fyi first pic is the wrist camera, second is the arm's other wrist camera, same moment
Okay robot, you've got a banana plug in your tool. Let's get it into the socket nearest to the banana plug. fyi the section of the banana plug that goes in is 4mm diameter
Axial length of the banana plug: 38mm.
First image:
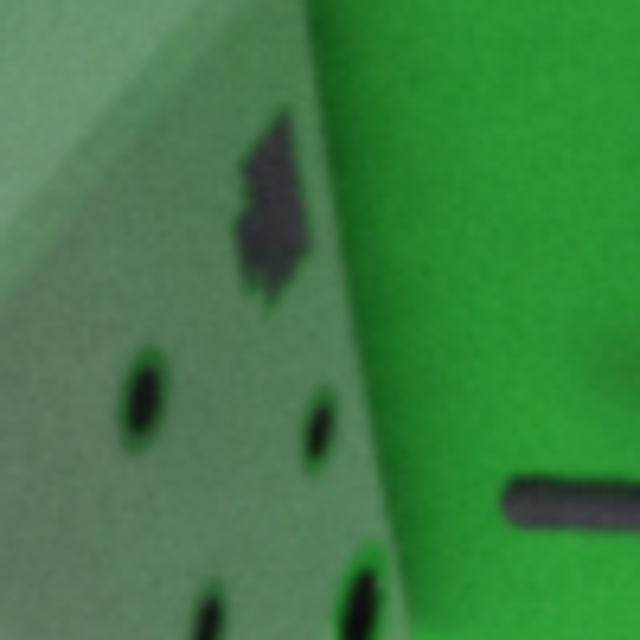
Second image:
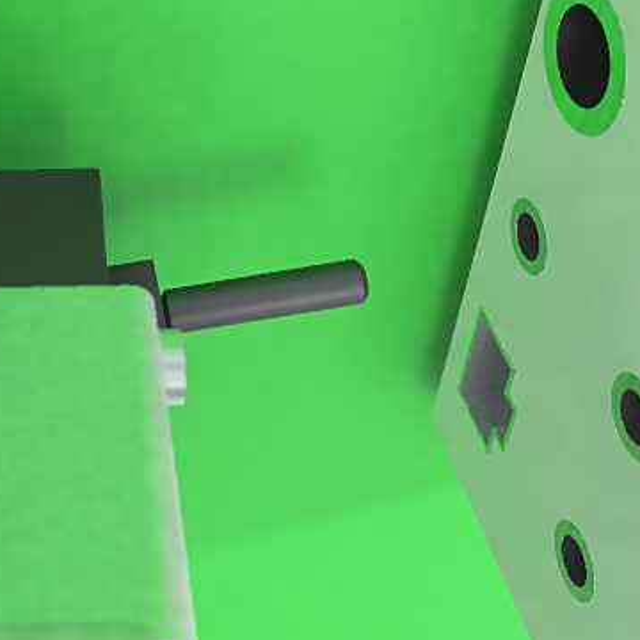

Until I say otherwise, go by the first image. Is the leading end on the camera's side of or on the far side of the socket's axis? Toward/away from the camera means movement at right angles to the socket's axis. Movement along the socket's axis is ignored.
camera's side

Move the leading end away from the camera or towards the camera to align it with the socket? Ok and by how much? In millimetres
2.0 mm away

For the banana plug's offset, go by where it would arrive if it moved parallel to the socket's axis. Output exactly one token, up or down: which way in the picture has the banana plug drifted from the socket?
down

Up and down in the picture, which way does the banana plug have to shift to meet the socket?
Up

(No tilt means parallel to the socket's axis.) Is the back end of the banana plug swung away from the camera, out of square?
No

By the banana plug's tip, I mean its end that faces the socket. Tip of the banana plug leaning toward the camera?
No

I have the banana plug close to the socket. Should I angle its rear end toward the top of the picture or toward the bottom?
Bottom

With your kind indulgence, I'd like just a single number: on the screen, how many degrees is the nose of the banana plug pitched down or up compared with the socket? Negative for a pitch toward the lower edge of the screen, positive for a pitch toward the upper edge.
-7°
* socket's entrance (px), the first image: [319, 431]
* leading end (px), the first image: [506, 500]
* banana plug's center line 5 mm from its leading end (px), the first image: [572, 504]
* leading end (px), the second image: [364, 280]
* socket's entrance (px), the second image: [528, 236]
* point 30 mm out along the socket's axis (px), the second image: [203, 272]
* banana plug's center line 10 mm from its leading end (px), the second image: [251, 298]
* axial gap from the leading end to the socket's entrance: 16.3 mm
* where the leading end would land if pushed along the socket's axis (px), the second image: [543, 260]
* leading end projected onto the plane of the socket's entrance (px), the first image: [303, 461]

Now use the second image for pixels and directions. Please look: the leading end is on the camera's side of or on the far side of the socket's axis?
camera's side

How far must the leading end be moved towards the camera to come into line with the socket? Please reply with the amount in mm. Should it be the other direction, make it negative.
-2.2

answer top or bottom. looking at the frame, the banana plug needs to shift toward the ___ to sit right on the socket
top

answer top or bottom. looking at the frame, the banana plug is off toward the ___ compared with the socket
bottom
